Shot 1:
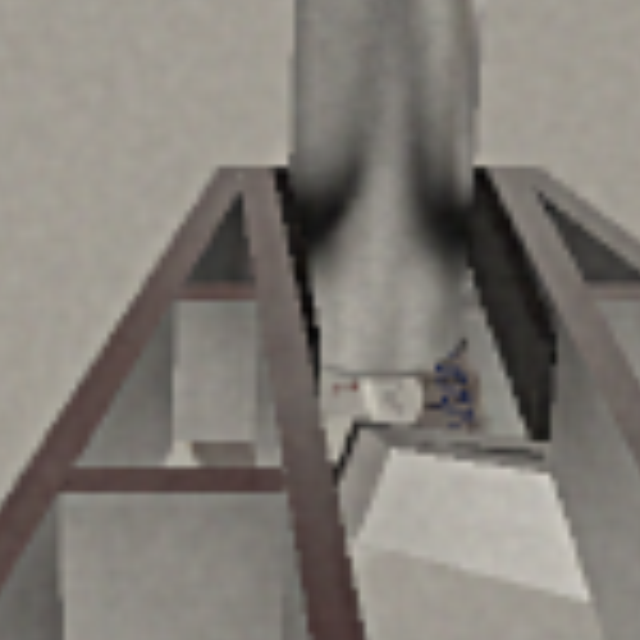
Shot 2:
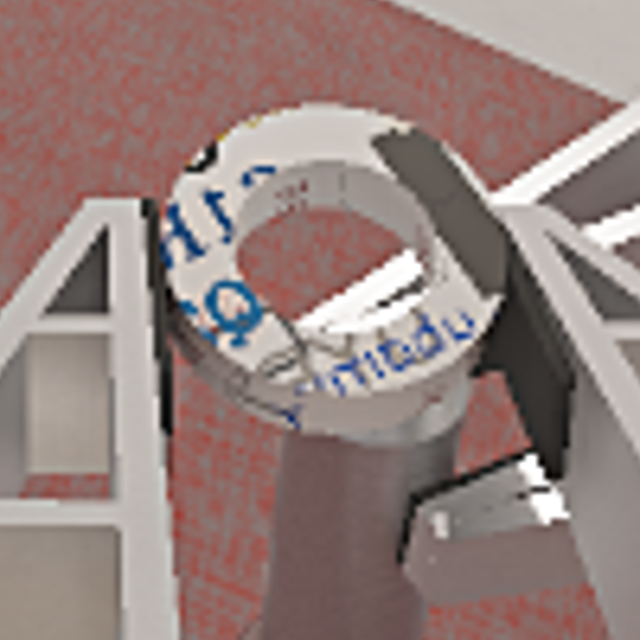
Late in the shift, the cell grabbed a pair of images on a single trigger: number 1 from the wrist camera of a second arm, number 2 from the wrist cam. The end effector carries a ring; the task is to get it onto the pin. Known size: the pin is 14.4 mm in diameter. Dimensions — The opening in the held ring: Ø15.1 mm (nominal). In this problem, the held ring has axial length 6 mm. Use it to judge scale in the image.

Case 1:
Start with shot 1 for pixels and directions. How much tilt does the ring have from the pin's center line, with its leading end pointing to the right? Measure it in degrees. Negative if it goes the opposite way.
-12

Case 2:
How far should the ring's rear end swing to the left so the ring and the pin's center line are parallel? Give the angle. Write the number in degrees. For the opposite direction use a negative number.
12

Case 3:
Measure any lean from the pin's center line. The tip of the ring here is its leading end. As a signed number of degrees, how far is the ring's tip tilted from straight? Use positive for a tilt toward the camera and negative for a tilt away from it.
+8°

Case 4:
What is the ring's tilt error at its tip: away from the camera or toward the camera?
The tip is off by 8° toward the camera.

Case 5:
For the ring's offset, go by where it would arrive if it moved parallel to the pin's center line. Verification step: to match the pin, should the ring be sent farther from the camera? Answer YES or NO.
NO

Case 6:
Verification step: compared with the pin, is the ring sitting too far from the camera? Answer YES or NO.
YES
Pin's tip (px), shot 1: (371, 350)
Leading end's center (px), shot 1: (333, 409)
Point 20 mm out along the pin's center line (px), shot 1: (361, 560)
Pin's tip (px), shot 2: (380, 362)
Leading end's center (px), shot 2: (325, 289)
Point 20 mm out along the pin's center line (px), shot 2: (408, 167)
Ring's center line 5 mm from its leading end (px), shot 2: (332, 253)
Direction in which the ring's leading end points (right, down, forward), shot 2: [-0.01, 0.52, 0.85]
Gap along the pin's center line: 7.7 mm
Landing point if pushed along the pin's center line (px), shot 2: (317, 360)
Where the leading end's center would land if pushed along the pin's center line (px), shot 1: (336, 327)
